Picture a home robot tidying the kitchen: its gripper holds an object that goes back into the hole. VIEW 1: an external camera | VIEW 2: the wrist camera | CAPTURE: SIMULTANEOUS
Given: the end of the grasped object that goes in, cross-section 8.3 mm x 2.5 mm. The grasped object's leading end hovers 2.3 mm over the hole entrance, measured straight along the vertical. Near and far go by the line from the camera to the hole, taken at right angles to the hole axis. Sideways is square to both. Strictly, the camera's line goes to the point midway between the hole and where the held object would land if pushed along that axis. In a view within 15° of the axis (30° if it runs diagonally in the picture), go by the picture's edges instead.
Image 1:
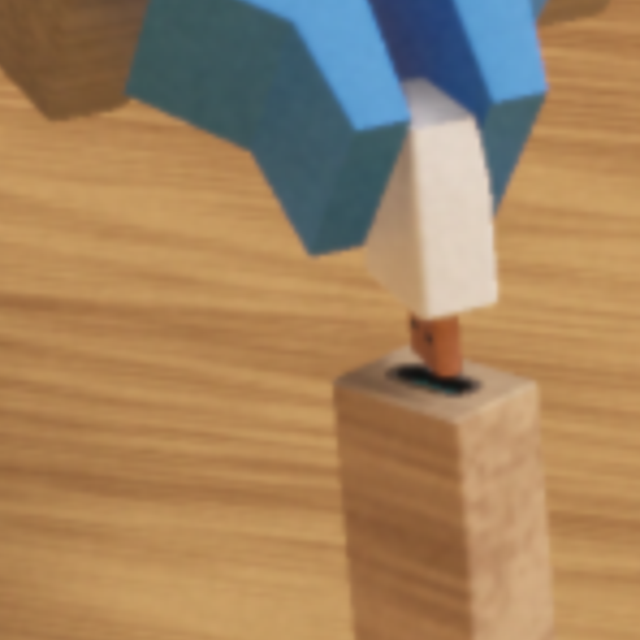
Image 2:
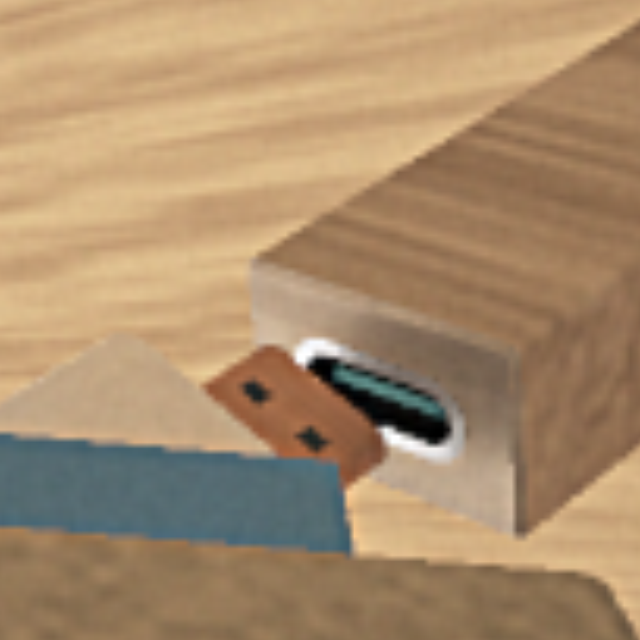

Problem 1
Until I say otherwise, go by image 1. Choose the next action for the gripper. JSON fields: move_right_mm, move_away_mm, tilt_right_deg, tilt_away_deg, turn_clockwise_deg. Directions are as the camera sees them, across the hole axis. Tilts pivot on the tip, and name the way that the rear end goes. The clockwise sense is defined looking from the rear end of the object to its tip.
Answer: {"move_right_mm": -0.4, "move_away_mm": 1.4, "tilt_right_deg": 0, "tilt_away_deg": 0, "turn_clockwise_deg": -24}
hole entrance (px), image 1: (433, 380)
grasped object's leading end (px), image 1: (437, 361)
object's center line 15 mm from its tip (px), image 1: (424, 205)
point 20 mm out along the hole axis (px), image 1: (417, 171)
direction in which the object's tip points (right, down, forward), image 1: [0.05, 0.96, 0.28]
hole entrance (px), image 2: (377, 398)
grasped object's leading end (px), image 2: (325, 401)
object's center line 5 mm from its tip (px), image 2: (254, 449)
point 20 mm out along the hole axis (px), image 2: (77, 607)
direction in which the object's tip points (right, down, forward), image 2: [0.73, -0.45, 0.52]
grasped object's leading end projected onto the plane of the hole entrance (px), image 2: (356, 380)
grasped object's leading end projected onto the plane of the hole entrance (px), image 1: (438, 385)

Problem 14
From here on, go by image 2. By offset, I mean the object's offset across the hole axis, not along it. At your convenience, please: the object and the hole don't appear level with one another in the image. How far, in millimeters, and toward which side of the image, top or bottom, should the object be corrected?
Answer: Toward the bottom, 1 mm

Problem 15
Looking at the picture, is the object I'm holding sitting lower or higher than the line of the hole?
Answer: higher
